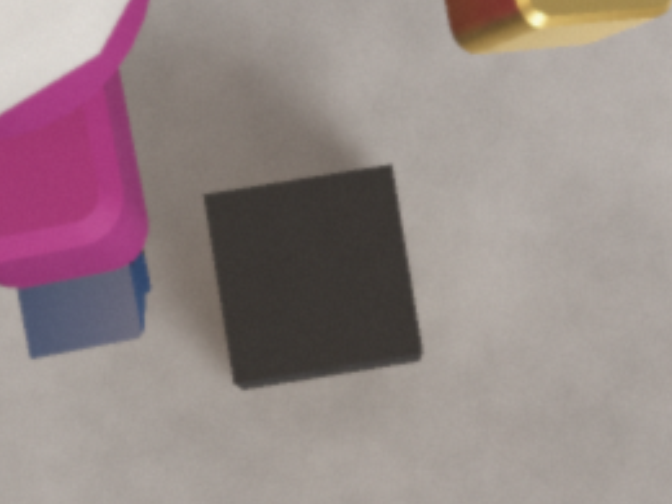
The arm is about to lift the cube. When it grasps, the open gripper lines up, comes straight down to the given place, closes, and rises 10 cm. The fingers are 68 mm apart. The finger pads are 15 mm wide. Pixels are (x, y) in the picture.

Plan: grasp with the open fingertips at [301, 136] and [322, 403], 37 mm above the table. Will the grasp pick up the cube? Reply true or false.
true
